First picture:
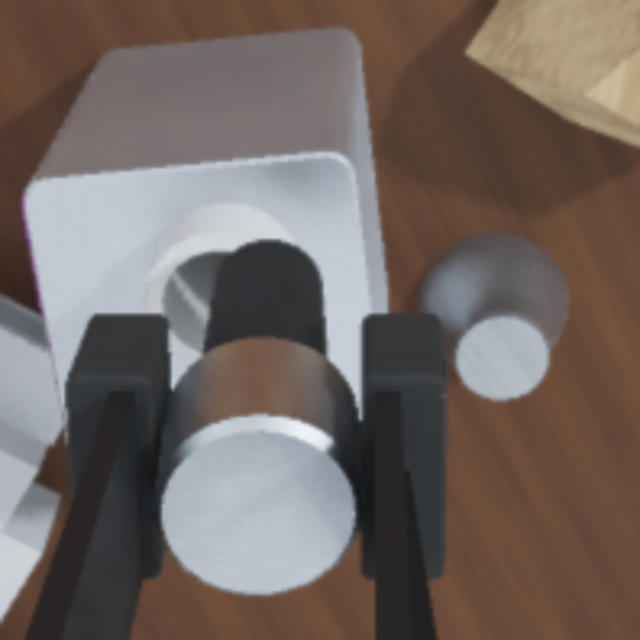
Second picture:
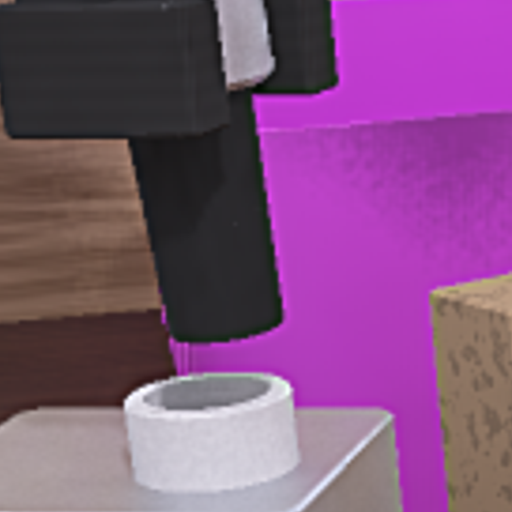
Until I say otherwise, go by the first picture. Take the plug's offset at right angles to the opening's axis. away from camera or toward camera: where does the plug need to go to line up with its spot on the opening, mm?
away from camera, 9 mm
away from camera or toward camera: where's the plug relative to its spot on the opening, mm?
toward camera, 9 mm
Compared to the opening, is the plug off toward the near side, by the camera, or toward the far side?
Toward the near side, 9 mm.
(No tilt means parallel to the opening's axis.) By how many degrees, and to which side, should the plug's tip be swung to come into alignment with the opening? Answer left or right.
3 degrees, right
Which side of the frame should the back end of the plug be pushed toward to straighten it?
Left
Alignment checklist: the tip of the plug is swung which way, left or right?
left
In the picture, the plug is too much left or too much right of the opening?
Too much right
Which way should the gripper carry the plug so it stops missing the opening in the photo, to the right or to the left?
It should carry it to the left.
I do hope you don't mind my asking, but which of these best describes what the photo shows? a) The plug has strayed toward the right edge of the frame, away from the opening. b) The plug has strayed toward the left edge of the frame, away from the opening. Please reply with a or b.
a
